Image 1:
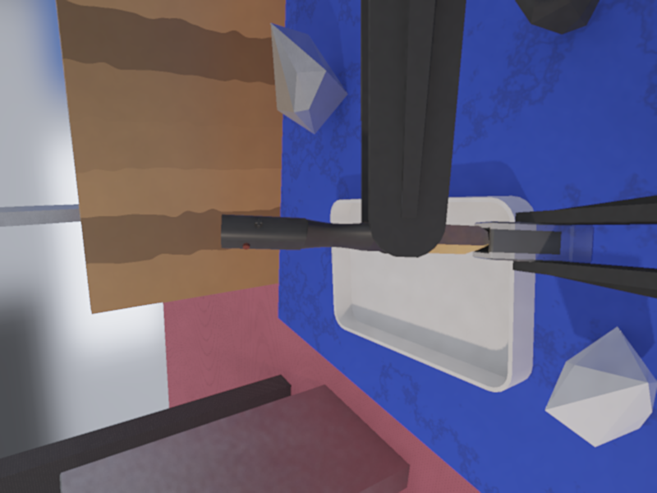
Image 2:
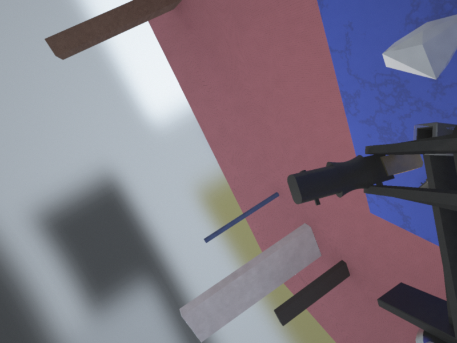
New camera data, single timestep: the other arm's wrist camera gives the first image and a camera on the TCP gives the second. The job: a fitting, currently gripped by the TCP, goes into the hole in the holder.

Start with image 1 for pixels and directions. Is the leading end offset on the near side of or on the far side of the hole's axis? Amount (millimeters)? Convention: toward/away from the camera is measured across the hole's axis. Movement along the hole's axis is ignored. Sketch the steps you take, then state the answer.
Image 1: leading end at [482, 240], hole at [481, 240]
Image 2: leading end at [417, 158], hole at [424, 138]
Let g be the gap along the axis, d the offset away from image 1's camera, and s the offset downward in image 1
s ≈ 0.1 mm
In image 1 it looks -0.2 mm out along the axis: 0.93 g + 0.37 d = -0.2
In image 2 it looks 8.1 mm across the axis (down is positive): -0.99 d + 0.16 s = 8.1
Solving: g = 3.0 mm, d = -8.2 mm
=> 8.2 mm to the near side
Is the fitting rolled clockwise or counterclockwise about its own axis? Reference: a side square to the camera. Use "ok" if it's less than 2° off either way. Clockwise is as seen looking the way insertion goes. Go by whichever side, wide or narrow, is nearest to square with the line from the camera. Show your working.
Across its leading end, its midline runs from [481, 234] to [483, 246]
Square to the camera, that would run from [483, 234] to [482, 247]
So it's rolled about 18° counterclockwise
=> counterclockwise
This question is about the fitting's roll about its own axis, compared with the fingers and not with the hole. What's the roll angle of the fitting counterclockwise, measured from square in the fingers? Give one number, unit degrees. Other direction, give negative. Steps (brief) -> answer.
Across its leading end, its midline runs from [481, 234] to [483, 246]
Square in the fingers, that would run from [483, 234] to [482, 247]
So it's rolled about 18° counterclockwise
=> 18
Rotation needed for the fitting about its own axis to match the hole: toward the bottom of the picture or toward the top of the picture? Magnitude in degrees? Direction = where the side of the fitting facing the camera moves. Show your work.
Across its leading end, its midline runs from [481, 234] to [483, 246]
Matched to the hole, that would run from [483, 234] to [482, 247]
So it's rolled about 18° toward the top of the picture
=> 18° down
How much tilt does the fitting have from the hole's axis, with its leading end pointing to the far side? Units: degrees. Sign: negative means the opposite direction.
12
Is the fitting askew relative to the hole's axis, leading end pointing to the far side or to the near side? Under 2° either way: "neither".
far side
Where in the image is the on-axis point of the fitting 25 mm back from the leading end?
[382, 237]
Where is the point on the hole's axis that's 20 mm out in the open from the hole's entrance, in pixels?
[403, 237]
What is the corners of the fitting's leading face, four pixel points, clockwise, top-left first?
[476, 237], [487, 231], [489, 244], [478, 249]
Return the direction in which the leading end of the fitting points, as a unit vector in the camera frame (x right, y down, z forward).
[0.97, 0.03, 0.22]
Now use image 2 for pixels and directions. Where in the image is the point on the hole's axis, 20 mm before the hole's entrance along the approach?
[388, 135]
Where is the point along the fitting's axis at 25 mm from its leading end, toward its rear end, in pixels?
[372, 170]
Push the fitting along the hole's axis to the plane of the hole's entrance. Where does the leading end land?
[423, 158]
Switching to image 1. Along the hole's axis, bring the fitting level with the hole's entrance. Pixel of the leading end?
[495, 241]
